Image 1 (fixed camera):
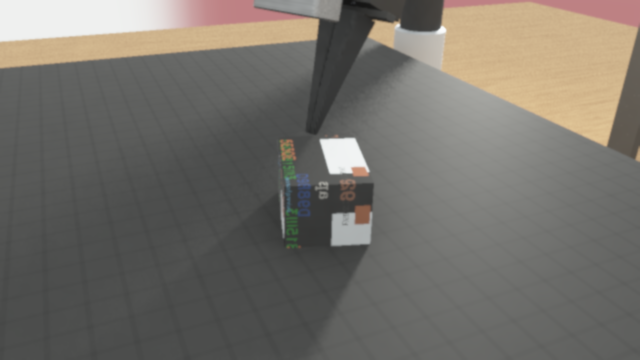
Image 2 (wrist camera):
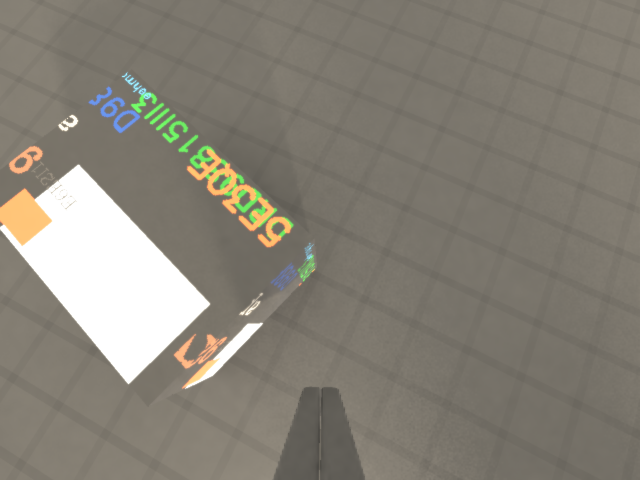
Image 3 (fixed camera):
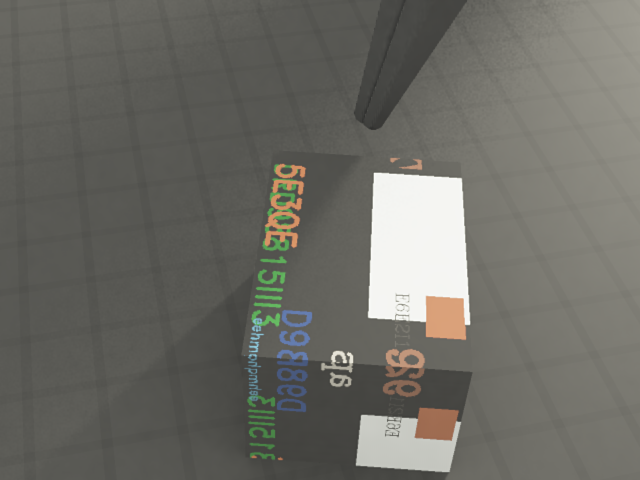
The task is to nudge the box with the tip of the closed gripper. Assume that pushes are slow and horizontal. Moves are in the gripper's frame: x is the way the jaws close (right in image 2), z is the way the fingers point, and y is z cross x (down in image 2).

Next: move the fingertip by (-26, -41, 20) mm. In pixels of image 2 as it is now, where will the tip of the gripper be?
(246, 246)

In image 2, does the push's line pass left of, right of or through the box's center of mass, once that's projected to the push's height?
Right of it

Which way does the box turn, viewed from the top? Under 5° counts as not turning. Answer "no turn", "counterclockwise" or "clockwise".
counterclockwise

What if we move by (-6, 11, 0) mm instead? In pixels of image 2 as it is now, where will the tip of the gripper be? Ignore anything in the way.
(299, 423)
